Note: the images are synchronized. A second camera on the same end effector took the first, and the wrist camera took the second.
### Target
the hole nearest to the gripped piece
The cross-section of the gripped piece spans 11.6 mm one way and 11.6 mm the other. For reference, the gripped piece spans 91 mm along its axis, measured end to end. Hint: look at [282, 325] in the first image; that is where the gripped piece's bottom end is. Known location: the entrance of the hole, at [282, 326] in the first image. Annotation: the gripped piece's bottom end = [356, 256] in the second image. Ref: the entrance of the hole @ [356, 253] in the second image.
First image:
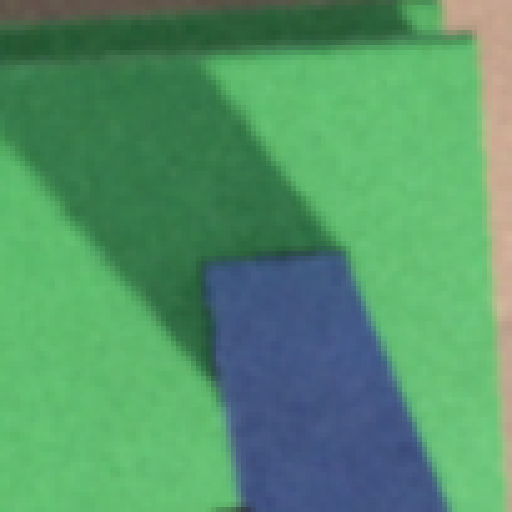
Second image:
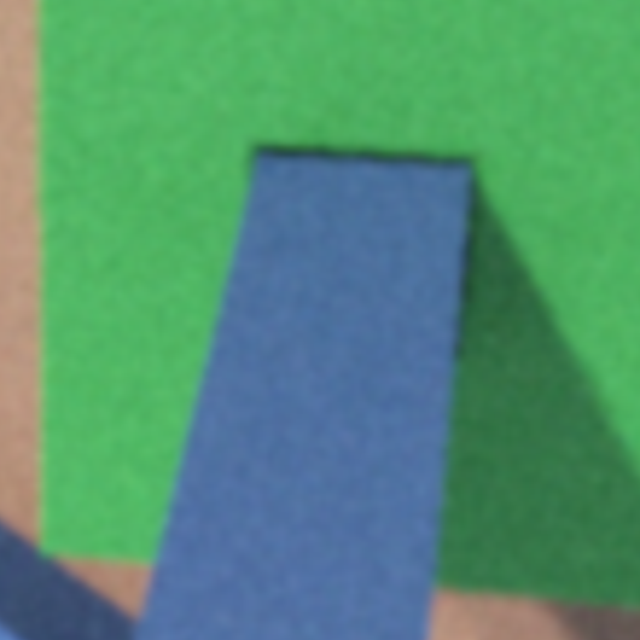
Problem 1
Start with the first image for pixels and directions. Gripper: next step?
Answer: It's lined up and straight, so push it straight in.
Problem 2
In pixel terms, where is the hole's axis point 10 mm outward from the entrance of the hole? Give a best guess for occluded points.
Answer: [292, 361]
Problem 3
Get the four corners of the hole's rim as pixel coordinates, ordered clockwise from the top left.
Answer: [202, 263], [347, 250], [359, 387], [218, 401]
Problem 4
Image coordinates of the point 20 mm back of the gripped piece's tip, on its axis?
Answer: [302, 399]
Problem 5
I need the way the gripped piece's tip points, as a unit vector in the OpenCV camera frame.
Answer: [-0.22, -0.42, 0.88]
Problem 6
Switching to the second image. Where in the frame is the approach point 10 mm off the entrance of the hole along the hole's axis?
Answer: [342, 337]
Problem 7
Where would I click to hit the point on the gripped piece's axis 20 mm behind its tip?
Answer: [327, 434]
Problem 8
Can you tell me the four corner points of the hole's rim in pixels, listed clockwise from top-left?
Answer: [254, 148], [474, 161], [454, 355], [245, 340]
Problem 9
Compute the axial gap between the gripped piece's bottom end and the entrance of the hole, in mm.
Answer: 0.1
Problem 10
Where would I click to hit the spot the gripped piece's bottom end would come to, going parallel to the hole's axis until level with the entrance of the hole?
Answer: [356, 255]
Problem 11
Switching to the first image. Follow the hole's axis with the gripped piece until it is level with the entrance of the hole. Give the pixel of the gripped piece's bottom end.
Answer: [282, 325]
